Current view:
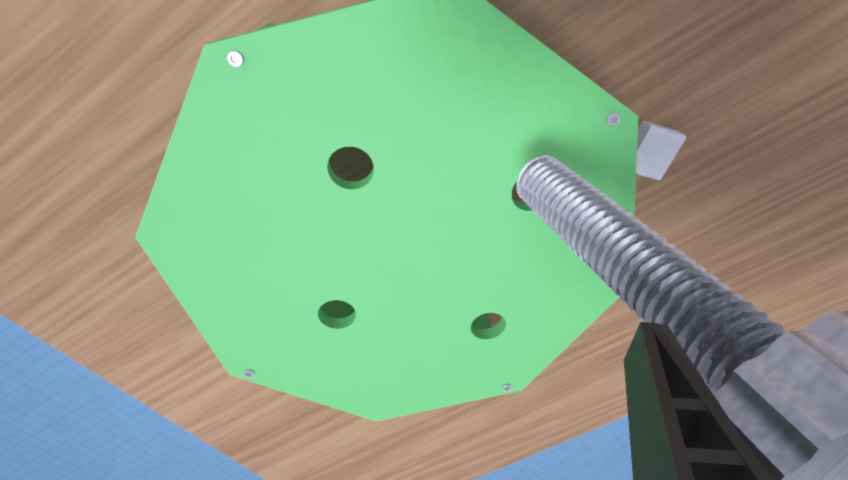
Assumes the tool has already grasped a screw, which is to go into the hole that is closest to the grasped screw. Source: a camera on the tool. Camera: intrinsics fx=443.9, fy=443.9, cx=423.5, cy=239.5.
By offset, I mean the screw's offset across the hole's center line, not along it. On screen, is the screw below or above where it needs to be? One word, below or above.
above
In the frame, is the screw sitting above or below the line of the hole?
Above
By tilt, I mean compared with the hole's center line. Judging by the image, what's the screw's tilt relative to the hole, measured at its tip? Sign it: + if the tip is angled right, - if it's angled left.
-11°
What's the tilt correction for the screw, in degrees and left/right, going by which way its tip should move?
11° right
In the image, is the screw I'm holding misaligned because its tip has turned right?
No
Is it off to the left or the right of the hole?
left
